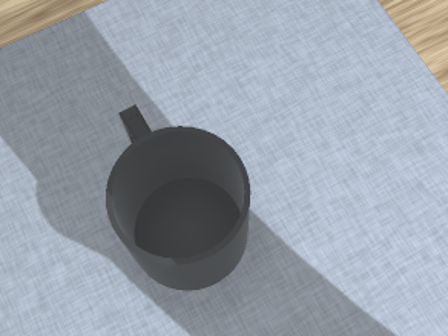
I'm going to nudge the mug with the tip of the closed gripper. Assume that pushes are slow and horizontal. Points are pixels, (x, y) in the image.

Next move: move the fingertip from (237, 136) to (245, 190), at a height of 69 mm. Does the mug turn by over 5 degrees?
Yes
